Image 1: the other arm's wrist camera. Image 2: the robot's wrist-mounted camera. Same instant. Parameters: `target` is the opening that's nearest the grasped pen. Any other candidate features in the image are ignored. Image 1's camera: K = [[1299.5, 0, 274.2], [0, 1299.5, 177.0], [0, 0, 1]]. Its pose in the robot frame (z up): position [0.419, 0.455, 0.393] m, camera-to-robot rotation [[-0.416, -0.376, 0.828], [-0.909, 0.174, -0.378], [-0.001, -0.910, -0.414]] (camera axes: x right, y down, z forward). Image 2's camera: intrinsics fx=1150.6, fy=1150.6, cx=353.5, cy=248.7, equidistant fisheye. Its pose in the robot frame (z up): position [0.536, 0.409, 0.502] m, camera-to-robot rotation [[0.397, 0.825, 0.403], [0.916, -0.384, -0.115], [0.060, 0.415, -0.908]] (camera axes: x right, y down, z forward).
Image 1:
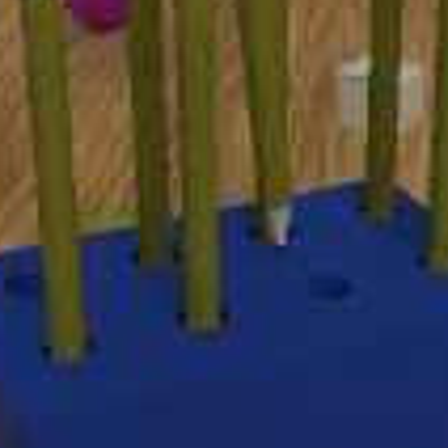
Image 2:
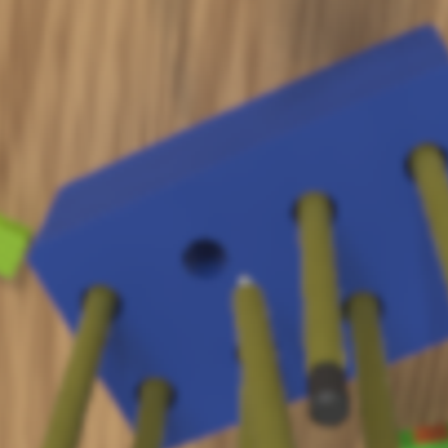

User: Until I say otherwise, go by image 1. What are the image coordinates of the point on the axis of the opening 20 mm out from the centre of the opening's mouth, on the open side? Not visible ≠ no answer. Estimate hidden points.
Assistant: (328, 201)

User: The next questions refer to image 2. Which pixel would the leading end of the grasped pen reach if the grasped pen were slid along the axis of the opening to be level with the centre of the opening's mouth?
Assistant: (245, 262)

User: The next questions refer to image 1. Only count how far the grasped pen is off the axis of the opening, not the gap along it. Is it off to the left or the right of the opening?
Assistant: left

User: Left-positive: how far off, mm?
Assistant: 9.4 mm

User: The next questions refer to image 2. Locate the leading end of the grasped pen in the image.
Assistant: (244, 275)

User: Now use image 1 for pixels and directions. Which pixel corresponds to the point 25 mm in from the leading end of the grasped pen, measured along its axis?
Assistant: (271, 150)

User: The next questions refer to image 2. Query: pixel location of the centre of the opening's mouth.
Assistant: (205, 259)

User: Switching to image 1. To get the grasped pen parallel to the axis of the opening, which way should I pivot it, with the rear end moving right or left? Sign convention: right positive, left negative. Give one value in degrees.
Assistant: 5.2

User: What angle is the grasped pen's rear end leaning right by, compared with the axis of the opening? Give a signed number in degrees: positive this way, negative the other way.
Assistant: -5.2

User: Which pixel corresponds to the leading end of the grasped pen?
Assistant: (282, 256)

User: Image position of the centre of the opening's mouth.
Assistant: (326, 287)

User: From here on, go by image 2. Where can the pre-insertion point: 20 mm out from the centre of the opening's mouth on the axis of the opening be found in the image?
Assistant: (199, 298)

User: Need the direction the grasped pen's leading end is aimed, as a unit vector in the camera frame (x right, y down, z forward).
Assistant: [-0.15, -0.35, 0.92]

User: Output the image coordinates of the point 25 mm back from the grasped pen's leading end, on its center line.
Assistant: (252, 319)

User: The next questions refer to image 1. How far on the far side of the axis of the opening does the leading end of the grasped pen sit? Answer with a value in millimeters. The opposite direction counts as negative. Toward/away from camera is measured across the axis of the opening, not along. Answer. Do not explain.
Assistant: 0.7

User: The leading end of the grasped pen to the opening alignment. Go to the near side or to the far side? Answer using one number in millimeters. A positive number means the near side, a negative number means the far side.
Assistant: 0.7

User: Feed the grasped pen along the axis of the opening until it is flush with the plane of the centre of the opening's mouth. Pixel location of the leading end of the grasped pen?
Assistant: (282, 285)

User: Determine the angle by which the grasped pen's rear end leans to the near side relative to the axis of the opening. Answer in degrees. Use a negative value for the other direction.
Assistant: 4.0

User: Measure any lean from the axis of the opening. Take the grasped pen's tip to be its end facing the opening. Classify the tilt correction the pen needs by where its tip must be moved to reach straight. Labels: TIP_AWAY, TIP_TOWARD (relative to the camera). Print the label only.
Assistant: TIP_TOWARD

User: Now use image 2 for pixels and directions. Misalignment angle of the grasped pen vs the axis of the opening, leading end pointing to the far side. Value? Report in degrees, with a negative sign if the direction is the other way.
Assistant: 4.5

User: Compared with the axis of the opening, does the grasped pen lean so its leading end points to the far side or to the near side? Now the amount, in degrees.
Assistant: Far side, 4.5 degrees
